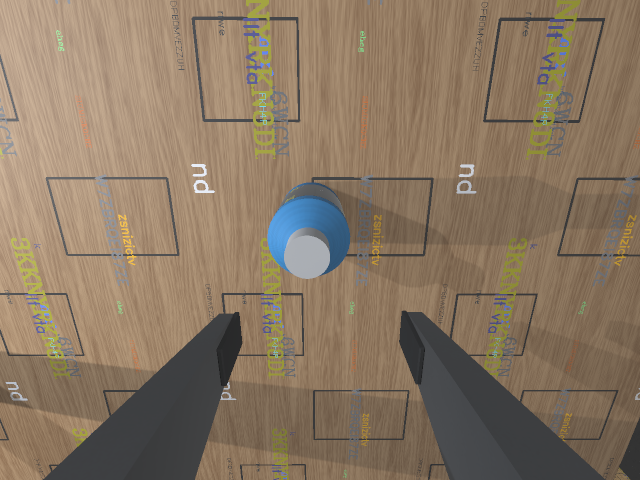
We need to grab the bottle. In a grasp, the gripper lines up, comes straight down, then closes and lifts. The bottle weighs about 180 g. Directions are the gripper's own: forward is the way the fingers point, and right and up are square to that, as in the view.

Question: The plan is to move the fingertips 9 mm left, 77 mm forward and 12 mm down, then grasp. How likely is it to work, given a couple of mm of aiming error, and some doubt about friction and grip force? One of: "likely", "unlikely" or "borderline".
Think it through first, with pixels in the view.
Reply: Open fingertips: (255, 278) and (357, 277)
Their height above the table: 97 mm
Way in: clear.
The fingers overlap it by 1 mm from their tips.
They meet a corner or a slope.
That's too steep for friction to hold.
Answer: unlikely
